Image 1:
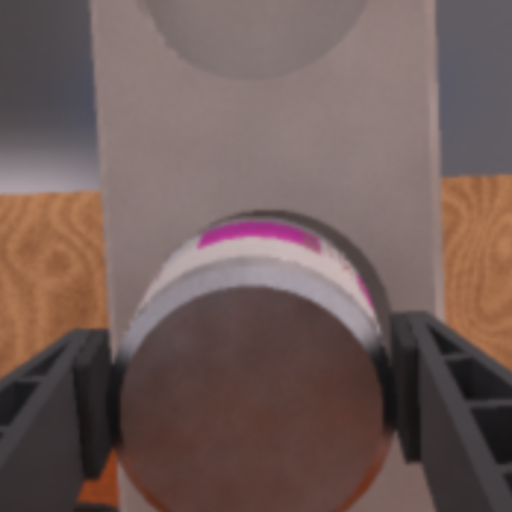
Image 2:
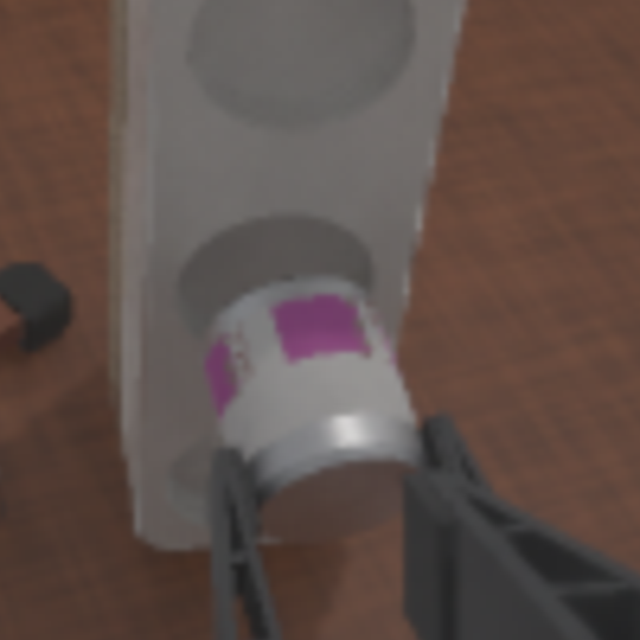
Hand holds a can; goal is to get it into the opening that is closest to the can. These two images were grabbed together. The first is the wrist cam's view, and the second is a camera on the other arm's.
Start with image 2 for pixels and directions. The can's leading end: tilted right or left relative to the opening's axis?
left
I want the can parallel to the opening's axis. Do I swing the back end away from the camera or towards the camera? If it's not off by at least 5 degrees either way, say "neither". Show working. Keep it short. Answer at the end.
If it were straight, the can would be seen about 47° from end-on
It's seen about 58° from end-on
Its back end leans 58 - 47 = 11° away from the camera, so its leading end points towards the camera
Answer: towards
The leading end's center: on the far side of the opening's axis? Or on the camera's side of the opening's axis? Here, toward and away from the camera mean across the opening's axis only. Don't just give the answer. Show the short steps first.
Leading end at (286, 324), opening at (275, 289)
Gap along the axis ≈ 12.5 mm
Pushed straight in, it lands at (276, 282)
Its miss has a component of 6.9 px towards the camera
Scale that way ≈ 3.31 px/mm
Offset = 6.9 / 3.31 = 2.1 mm
Answer: camera's side
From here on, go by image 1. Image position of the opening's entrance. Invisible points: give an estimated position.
(268, 336)
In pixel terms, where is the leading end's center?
(258, 330)
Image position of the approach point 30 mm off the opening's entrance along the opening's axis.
(241, 356)
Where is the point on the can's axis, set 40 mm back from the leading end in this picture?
(251, 409)
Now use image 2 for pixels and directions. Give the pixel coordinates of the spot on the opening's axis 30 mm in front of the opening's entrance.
(299, 395)
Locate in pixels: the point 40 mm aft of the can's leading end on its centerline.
(337, 493)
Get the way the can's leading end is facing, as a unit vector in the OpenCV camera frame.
[-0.20, -0.87, 0.45]
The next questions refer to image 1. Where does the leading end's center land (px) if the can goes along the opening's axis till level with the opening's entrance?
(268, 323)
